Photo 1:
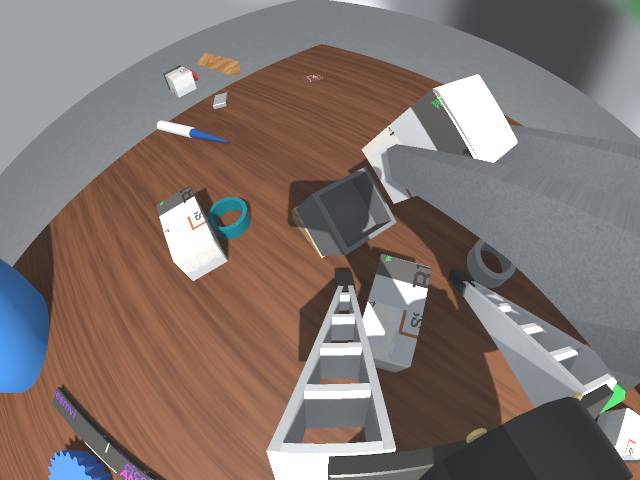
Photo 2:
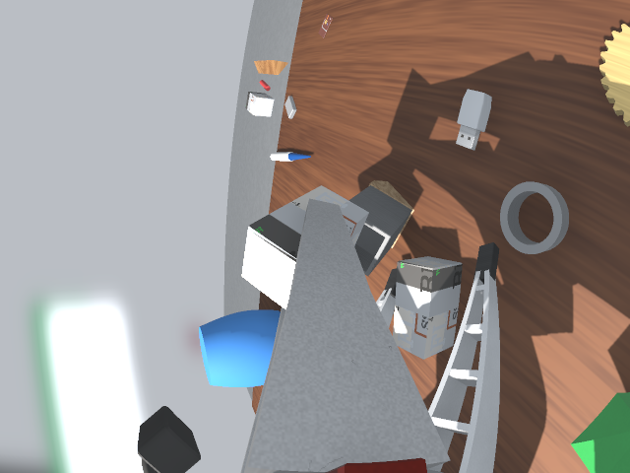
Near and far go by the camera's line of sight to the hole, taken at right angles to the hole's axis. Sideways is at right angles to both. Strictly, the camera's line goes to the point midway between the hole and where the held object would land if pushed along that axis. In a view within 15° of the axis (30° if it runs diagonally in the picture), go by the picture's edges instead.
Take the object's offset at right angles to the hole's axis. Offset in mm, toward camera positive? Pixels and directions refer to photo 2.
17 mm

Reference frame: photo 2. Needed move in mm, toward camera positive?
-17 mm

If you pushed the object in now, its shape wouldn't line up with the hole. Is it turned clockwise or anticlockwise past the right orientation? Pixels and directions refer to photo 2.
It's turned anticlockwise past it.

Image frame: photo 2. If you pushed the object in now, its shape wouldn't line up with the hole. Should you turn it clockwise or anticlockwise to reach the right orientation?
Turn it clockwise.

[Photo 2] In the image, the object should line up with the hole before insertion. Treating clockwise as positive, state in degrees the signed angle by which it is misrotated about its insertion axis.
-2°

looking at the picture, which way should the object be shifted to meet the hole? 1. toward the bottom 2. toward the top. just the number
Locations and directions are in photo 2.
1

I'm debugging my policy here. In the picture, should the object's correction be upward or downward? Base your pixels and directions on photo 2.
Downward

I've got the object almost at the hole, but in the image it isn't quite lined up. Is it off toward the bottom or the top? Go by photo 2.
top
